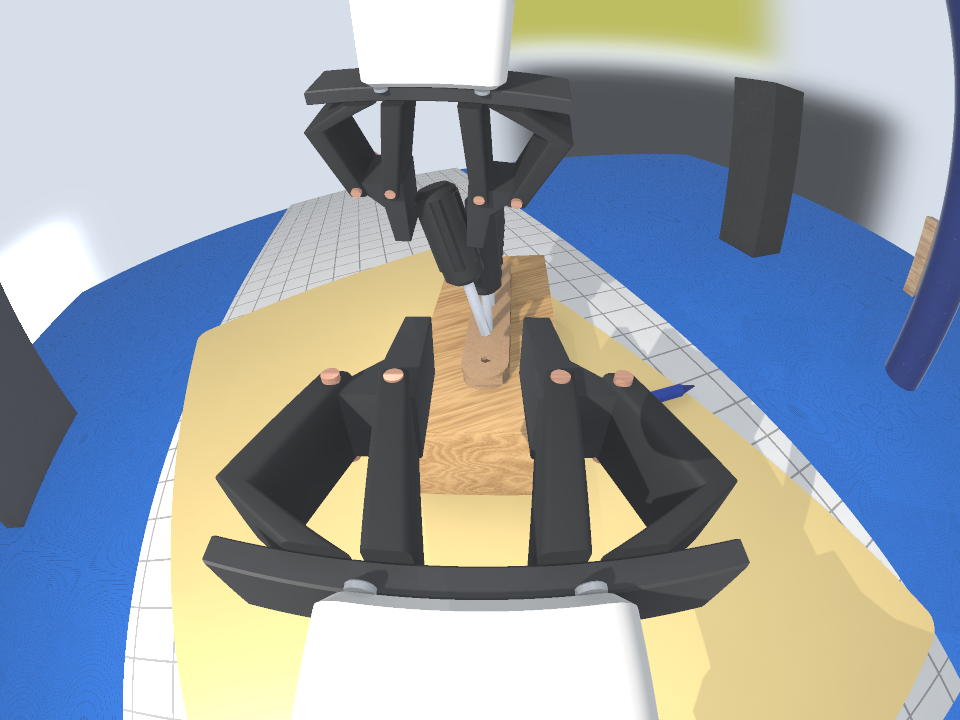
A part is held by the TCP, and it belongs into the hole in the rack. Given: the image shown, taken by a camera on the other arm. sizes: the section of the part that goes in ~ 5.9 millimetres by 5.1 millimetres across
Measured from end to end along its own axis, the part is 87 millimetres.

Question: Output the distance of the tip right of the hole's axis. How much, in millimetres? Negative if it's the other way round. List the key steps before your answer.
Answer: Tip at (486, 333), hole at (485, 359)
Gap along the axis ≈ 16.7 mm
Pushed straight in, it lands at (488, 357)
Its miss has a component of 3.0 px right
Scale that way ≈ 1.71 px/mm
Offset = 3.0 / 1.71 = 1.8 mm
=> 1.8
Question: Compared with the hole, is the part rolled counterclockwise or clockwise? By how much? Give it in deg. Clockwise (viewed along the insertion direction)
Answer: Unclear from this view: probably between 32° clockwise and 6° counterclockwise. I'd look again from closer, or from another side.
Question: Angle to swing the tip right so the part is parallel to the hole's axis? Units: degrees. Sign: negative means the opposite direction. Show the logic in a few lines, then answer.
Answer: Tip at (486, 333)
50 mm back along its center line: (457, 255)
If it were straight, that would be at (477, 251)
The difference has a component of 20.3 px left
At about 2.01 px/mm, that's 20.3 / 2.01 = 10.1 mm
Its top leans asin(10.1 / 50) = 12° that way, so its tip points right
=> -12
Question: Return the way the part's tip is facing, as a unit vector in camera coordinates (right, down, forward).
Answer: [0.30, 0.76, 0.58]
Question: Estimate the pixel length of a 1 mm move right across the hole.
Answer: 1.7
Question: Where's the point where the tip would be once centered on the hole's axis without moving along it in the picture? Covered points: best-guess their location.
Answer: (483, 335)
